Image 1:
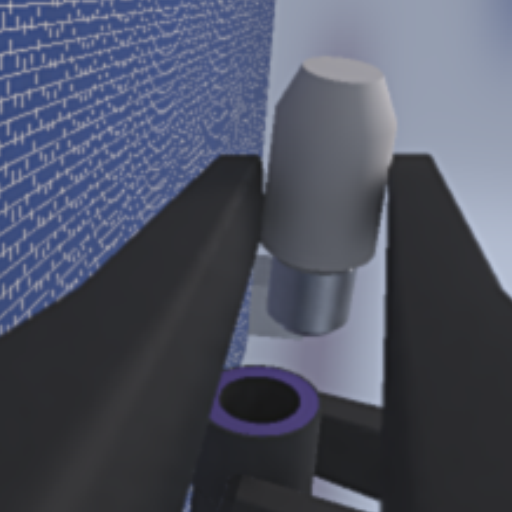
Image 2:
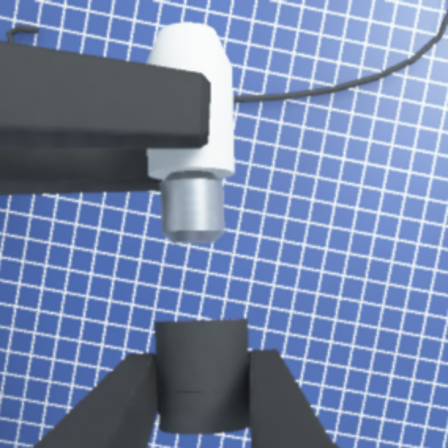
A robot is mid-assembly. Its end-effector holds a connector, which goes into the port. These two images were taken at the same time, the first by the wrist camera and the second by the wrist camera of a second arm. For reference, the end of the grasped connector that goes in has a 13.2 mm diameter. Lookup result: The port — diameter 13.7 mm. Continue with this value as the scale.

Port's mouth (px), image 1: (259,399)
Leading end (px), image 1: (306,321)
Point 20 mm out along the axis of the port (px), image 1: (268,294)
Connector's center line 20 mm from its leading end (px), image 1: (322,207)
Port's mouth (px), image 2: (201,320)
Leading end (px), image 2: (193,242)
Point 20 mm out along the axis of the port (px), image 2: (197,228)
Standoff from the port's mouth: 16 mm
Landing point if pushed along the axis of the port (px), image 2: (196,320)
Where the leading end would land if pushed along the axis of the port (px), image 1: (297,406)
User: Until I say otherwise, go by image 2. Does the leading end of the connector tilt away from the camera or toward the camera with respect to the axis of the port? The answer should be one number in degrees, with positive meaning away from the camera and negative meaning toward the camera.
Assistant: 2.0
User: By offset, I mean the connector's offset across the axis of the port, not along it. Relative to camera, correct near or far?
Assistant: Far
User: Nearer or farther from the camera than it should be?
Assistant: nearer
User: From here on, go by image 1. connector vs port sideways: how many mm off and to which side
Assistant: 6 mm, right
